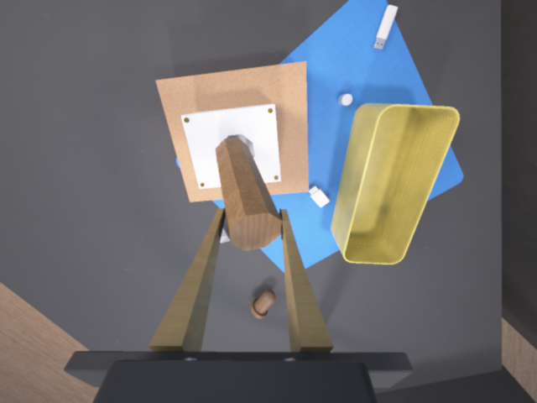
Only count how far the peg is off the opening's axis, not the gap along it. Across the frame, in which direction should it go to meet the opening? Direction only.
right
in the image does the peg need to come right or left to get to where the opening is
right
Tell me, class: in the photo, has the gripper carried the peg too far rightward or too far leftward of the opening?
It has carried it too far leftward.
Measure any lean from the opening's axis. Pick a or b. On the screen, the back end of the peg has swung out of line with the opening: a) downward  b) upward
a
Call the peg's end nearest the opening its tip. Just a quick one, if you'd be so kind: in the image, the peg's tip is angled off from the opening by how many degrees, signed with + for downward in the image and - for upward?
-14°
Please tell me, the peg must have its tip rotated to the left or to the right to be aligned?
To the right.
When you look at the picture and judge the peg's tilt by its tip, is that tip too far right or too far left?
The tip is too far left.
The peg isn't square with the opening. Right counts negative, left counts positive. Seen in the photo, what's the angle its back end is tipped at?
-16°
